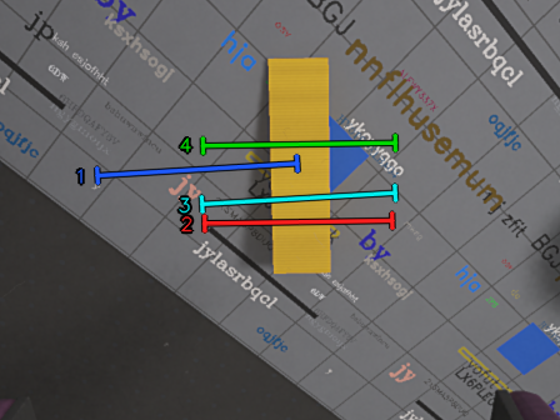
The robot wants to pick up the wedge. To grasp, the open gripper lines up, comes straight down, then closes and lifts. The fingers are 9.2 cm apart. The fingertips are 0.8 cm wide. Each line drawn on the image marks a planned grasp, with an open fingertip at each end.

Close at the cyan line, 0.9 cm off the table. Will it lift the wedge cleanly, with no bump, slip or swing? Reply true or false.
true
